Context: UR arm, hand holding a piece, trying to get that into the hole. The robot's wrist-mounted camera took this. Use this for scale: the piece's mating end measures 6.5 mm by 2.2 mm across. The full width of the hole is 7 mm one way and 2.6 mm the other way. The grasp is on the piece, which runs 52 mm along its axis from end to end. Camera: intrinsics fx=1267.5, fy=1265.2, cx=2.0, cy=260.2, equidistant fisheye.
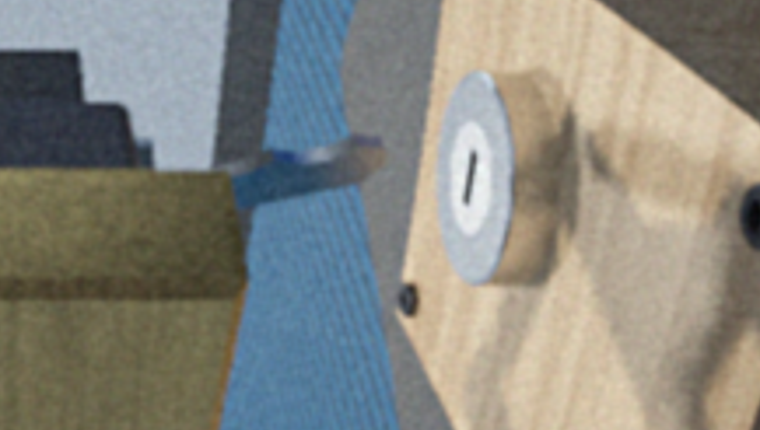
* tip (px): x=383, y=150
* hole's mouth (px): x=470, y=178
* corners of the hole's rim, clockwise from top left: x=471, y=145, x=479, y=154, x=469, y=211, x=462, y=201
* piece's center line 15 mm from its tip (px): x=250, y=177
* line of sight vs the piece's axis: 77 degrees
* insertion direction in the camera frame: [1.00, 0.00, 0.00]
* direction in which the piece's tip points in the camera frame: [0.97, -0.21, -0.09]
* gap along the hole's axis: 11.1 mm
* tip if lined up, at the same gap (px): x=378, y=176
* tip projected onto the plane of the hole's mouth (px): x=476, y=152
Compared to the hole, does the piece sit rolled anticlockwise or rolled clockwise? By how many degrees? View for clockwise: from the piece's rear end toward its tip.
Hard to tell from this view: somewhere between 25 degrees clockwise and 3 degrees anticlockwise. I'd look again from closer, or from another side.
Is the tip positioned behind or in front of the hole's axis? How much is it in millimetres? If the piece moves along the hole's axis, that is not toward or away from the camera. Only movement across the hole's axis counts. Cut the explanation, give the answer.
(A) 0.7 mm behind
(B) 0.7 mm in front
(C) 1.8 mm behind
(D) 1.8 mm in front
D
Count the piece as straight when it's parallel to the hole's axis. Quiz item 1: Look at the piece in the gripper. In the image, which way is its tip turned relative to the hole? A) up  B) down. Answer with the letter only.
A
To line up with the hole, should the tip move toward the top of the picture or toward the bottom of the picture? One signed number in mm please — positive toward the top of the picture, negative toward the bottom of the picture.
-3.0
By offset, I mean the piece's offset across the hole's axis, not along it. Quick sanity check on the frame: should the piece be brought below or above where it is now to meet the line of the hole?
Below
